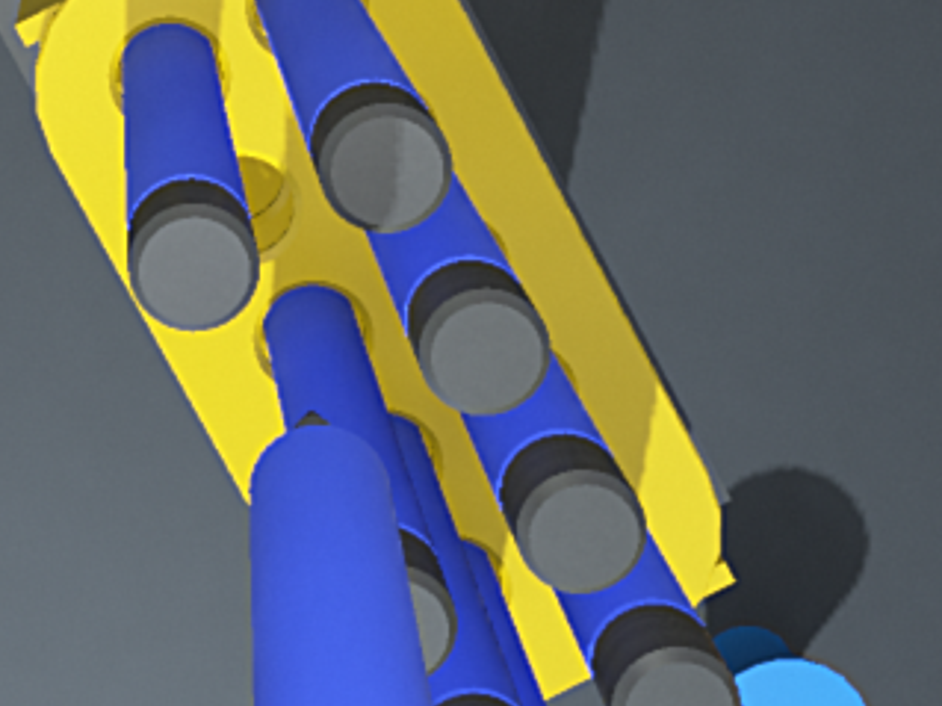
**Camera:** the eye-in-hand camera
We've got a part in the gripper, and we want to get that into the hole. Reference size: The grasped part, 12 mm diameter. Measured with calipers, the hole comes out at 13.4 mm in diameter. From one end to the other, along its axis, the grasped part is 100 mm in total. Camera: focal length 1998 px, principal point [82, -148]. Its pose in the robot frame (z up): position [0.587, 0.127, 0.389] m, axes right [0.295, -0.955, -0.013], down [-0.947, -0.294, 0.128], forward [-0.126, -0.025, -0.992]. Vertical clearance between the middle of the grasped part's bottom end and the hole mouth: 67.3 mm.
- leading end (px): [311, 416]
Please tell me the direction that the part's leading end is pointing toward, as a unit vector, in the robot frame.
[-0.01, -0.07, -1.00]
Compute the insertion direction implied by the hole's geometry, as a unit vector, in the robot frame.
[0.00, 0.00, -1.00]
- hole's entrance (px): [242, 208]
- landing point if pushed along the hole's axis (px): [258, 201]
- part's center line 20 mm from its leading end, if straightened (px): [335, 514]
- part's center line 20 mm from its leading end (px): [320, 506]
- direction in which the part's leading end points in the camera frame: [0.07, -0.09, 0.99]
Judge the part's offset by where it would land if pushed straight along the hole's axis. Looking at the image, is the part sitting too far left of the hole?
No
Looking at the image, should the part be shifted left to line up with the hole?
Yes
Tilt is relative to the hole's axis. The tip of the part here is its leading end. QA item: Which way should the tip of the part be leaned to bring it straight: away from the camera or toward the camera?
The tip should be leaned 3° toward the camera.
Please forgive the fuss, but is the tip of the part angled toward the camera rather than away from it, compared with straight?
No
